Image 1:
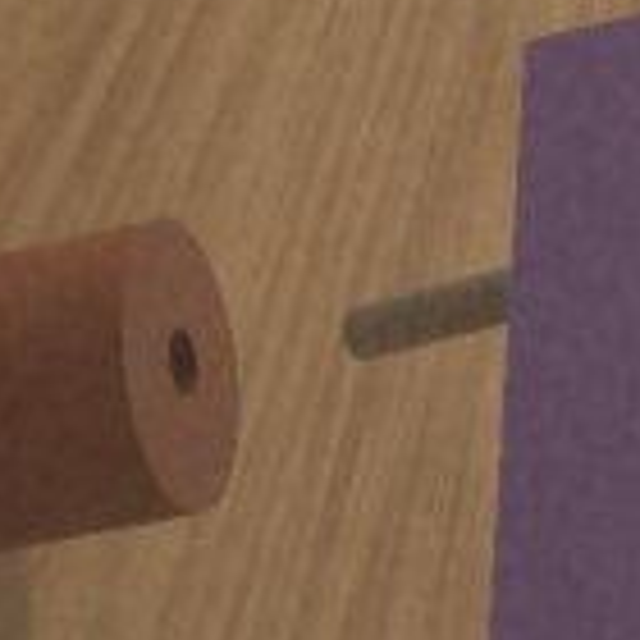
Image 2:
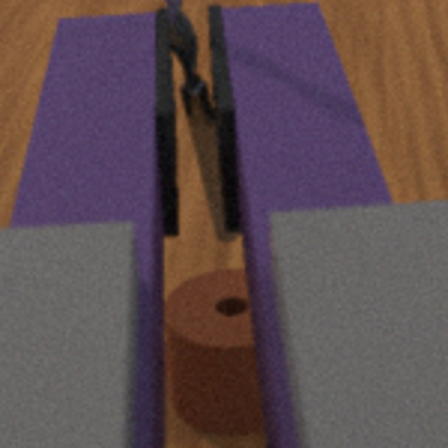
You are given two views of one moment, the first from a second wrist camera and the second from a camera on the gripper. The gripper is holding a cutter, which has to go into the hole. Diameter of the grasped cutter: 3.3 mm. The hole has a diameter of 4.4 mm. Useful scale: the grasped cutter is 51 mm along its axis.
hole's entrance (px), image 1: (183, 363)
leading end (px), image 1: (353, 335)
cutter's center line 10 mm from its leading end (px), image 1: (496, 297)
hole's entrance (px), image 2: (231, 306)
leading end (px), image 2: (228, 236)
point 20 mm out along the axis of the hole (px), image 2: (226, 173)
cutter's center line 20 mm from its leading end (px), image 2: (197, 104)
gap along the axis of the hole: 11.3 mm
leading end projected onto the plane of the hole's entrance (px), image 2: (231, 309)
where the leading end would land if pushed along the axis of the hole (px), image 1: (181, 370)
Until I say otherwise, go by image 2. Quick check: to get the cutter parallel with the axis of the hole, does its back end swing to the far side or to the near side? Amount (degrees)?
6 degrees to the far side
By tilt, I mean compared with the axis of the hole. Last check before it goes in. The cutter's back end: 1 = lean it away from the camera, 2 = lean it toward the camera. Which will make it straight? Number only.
1
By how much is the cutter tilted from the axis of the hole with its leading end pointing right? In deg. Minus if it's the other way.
9
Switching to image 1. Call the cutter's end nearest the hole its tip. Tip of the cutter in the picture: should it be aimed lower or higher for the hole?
higher
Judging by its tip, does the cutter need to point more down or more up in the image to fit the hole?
up
